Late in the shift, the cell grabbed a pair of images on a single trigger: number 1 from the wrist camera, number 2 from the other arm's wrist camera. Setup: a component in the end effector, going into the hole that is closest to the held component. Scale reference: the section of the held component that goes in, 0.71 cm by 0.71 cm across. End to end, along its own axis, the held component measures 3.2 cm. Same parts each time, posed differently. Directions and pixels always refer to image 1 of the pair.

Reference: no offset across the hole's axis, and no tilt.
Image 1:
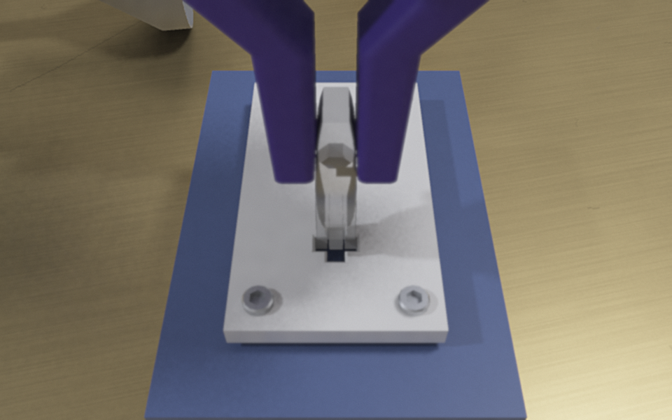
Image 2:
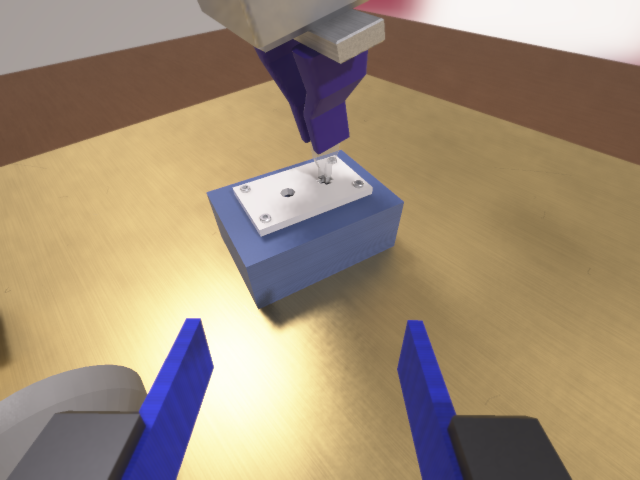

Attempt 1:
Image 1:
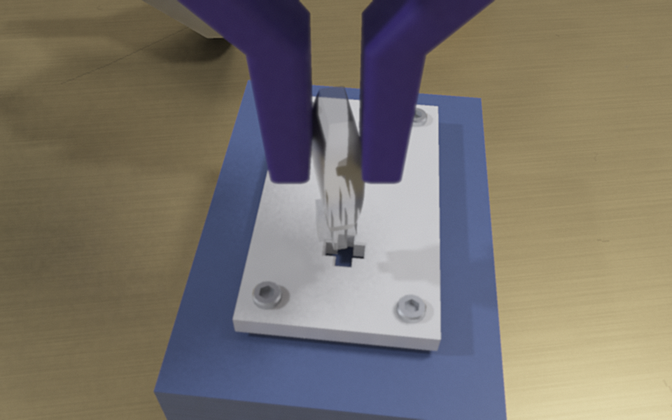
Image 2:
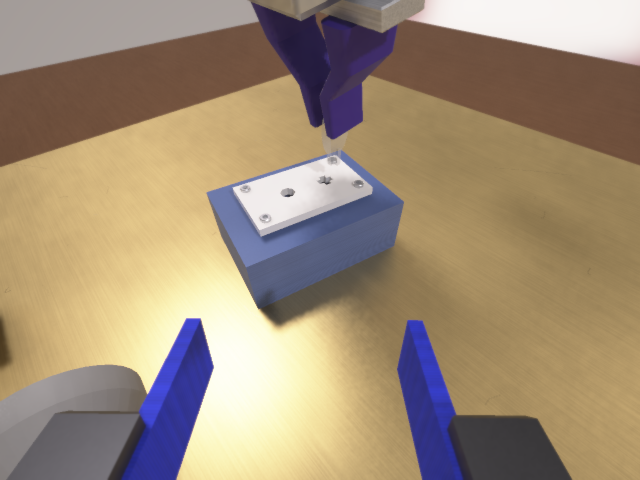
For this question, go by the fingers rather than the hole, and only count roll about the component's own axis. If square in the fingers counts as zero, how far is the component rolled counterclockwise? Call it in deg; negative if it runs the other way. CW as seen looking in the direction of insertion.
11

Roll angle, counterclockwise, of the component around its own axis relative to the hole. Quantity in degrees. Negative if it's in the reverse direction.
17

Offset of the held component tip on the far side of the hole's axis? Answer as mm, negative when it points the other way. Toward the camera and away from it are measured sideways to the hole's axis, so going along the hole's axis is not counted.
-4

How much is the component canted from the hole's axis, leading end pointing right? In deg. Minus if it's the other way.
1

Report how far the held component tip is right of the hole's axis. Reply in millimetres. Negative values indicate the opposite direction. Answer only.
-2
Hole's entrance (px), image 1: [344, 249]
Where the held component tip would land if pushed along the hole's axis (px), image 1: [335, 266]
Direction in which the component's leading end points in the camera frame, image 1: [0.00, 0.63, 0.78]

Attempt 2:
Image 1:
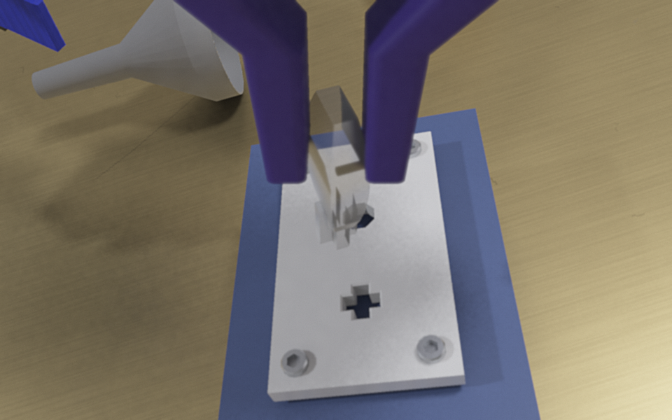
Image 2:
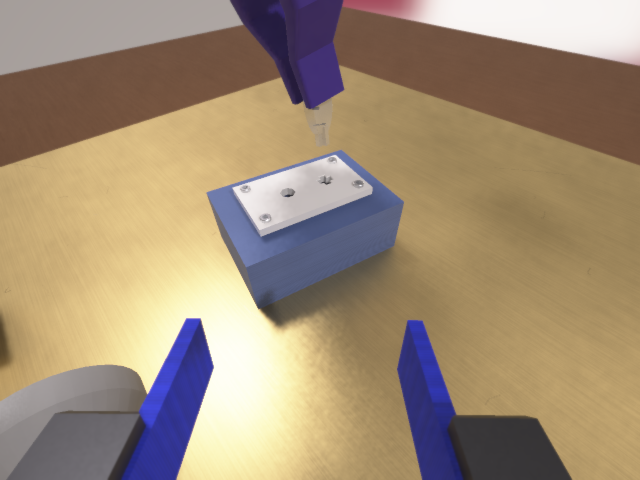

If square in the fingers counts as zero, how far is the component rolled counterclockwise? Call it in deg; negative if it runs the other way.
20

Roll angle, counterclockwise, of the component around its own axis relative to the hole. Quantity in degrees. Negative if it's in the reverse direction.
20

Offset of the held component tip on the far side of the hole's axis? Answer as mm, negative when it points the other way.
2

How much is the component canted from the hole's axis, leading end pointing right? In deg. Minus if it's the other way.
-12
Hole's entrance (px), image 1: [360, 300]
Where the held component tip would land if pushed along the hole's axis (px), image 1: [359, 294]
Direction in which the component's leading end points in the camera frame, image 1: [0.00, 0.63, 0.78]

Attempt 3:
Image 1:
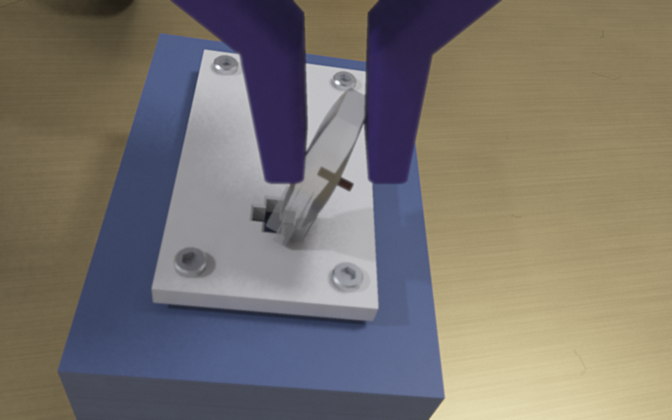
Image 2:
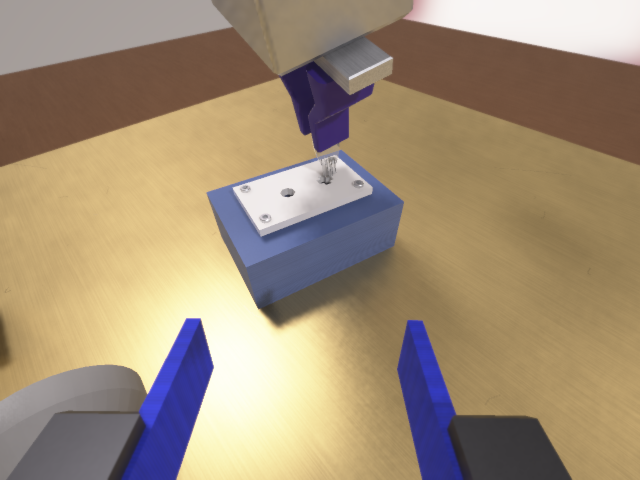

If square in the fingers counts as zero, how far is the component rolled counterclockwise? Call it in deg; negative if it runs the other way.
-17

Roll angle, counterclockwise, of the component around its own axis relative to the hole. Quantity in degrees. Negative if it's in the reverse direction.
-17

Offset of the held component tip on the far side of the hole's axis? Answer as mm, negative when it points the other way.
-4

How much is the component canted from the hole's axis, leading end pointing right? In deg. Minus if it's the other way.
-13

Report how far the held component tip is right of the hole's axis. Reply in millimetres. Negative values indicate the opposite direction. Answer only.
2
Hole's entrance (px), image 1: [274, 214]
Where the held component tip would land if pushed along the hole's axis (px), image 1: [284, 233]
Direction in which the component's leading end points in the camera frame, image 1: [-0.38, 0.60, 0.70]

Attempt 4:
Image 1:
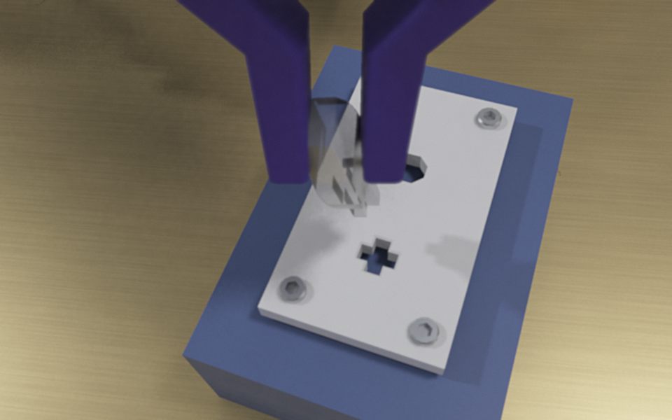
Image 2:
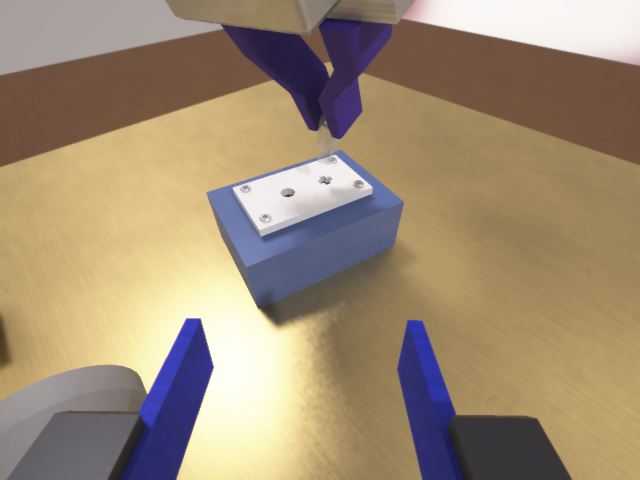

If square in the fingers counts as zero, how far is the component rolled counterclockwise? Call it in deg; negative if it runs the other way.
-4

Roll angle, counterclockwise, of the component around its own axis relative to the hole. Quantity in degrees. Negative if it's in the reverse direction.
14

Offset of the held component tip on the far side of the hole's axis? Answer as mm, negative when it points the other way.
5

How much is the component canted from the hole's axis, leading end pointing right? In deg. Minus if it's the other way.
9

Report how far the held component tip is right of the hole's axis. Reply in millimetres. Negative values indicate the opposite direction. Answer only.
-3
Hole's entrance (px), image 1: [377, 255]
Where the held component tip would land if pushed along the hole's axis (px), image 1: [363, 236]
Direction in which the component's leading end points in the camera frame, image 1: [0.22, 0.34, 0.91]
